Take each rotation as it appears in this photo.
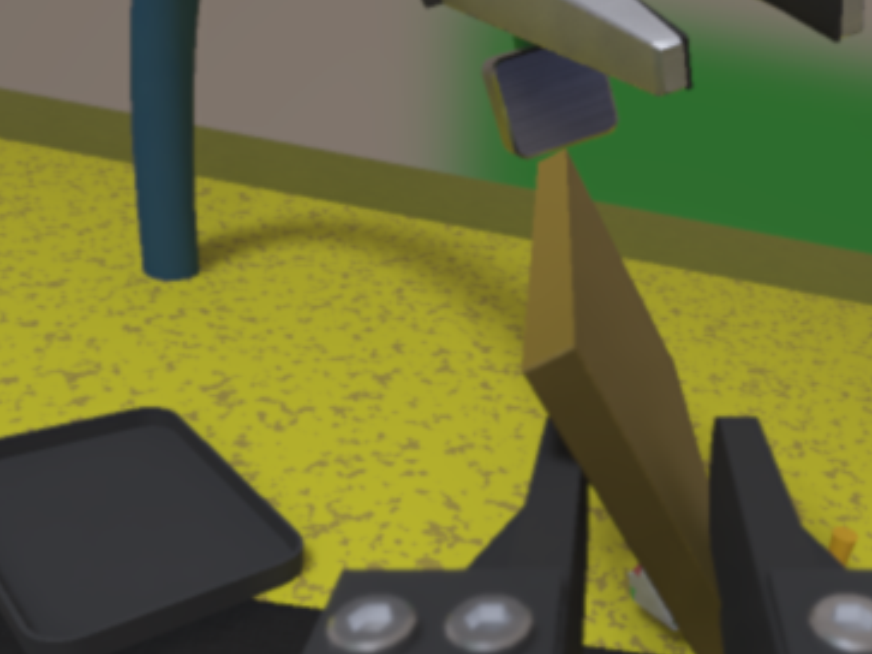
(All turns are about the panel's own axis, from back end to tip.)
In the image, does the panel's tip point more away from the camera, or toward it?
Away

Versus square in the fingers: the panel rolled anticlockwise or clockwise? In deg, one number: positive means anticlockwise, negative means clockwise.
26.1
